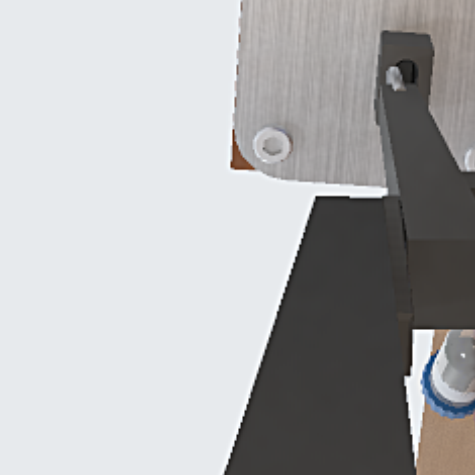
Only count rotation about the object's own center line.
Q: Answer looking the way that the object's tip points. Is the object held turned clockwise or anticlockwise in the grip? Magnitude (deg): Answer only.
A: 0 deg
